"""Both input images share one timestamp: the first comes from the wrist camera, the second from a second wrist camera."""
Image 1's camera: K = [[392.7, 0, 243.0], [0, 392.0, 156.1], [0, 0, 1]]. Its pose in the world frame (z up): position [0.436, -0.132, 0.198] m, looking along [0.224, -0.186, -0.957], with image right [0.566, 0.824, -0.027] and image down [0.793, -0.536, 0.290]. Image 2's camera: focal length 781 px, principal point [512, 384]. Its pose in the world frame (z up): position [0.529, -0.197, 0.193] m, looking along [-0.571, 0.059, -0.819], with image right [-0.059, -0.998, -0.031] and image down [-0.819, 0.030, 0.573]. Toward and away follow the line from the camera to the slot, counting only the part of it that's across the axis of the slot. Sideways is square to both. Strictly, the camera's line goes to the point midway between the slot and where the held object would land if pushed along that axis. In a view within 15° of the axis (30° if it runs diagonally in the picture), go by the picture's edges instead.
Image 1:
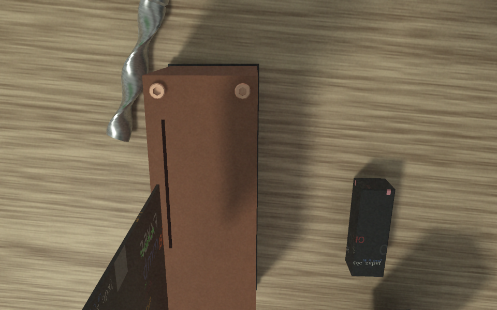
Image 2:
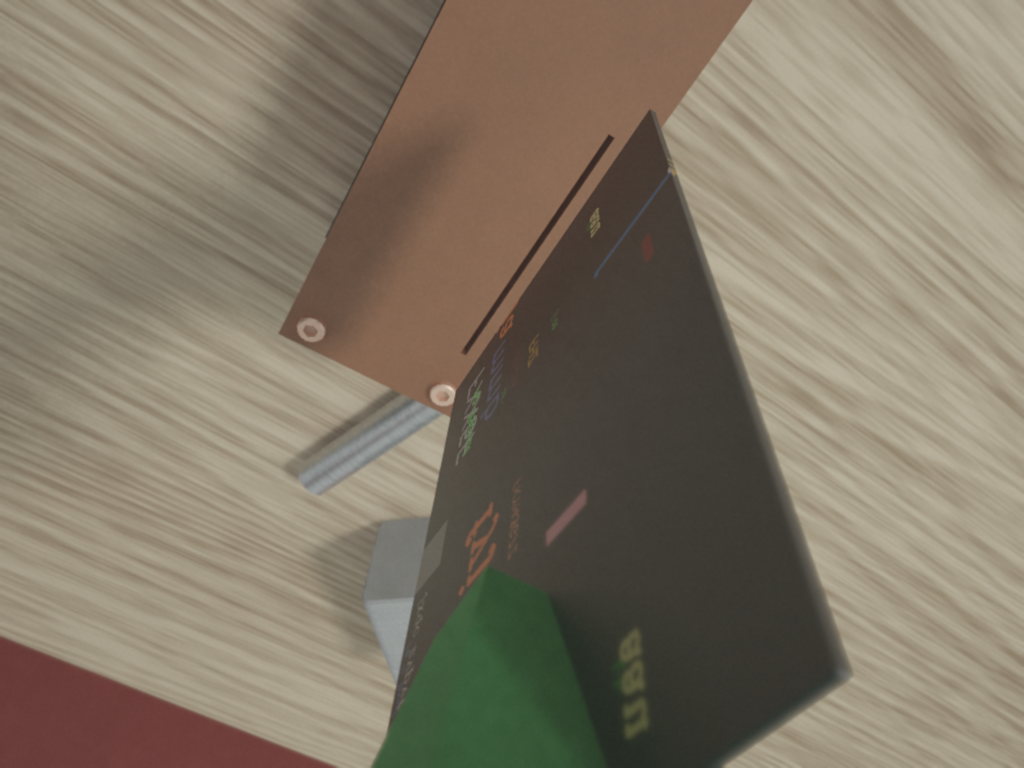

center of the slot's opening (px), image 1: [166, 187]
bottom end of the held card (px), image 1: [163, 262]
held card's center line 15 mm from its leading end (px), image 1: [153, 290]
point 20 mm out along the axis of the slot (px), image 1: [154, 208]
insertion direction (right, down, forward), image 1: [0.03, -0.29, 0.96]
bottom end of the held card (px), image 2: [543, 267]
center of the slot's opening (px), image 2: [530, 255]
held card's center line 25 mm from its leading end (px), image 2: [539, 356]
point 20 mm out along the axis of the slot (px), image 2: [529, 305]
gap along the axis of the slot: 33.2 mm
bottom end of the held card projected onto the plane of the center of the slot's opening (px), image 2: [543, 186]
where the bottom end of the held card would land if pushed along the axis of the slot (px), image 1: [181, 217]

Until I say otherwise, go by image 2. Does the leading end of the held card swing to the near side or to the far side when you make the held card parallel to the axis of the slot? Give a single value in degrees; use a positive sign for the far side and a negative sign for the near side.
-1

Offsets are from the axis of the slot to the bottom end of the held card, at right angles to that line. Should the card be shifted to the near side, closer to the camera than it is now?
No

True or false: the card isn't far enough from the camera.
True

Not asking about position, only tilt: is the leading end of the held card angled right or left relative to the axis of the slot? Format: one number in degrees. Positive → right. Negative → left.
+1

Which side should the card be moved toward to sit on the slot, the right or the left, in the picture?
left

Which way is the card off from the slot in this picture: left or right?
right

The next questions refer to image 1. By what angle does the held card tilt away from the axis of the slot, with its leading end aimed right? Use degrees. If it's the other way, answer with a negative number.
-1

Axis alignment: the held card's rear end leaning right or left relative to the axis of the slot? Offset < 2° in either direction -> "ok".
ok

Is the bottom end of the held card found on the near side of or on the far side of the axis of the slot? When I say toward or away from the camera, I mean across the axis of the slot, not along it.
far side

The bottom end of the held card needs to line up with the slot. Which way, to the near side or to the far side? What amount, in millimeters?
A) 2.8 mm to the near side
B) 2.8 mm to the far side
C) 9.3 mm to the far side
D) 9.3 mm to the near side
D
